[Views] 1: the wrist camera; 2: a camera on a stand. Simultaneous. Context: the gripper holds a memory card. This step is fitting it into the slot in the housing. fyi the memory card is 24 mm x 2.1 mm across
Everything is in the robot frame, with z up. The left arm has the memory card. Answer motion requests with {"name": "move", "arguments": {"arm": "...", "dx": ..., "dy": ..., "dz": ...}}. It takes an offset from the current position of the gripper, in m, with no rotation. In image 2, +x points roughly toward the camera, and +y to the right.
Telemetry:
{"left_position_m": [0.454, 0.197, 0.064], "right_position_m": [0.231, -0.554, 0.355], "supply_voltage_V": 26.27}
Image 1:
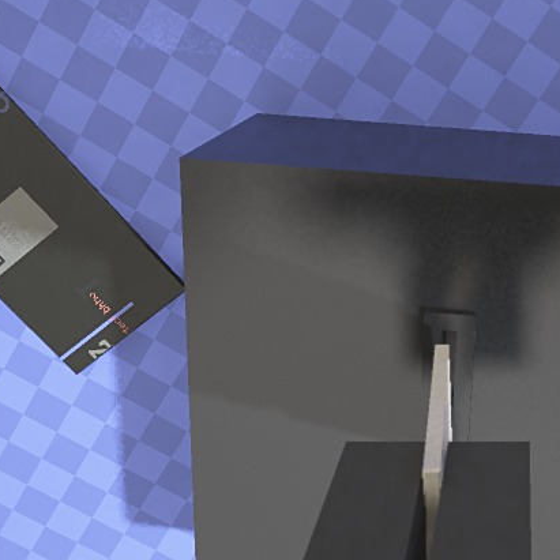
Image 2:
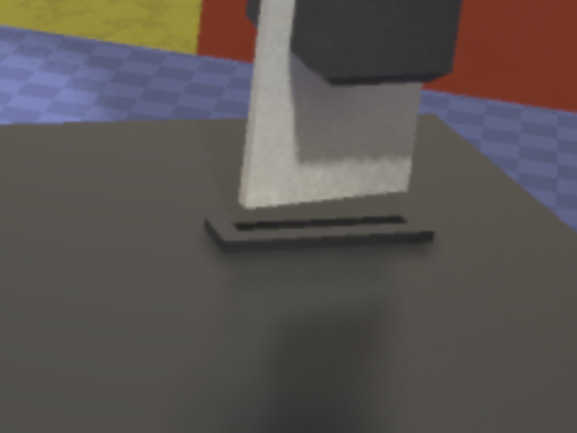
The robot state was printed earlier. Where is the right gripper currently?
[0.231, -0.554, 0.355]

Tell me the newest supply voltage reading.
26.27 V

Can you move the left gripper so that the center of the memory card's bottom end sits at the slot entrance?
{"name": "move", "arguments": {"arm": "left", "dx": 0.000, "dy": 0.000, "dz": -0.004}}

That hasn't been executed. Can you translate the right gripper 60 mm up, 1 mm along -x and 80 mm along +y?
{"name": "move", "arguments": {"arm": "right", "dx": -0.001, "dy": 0.080, "dz": 0.060}}
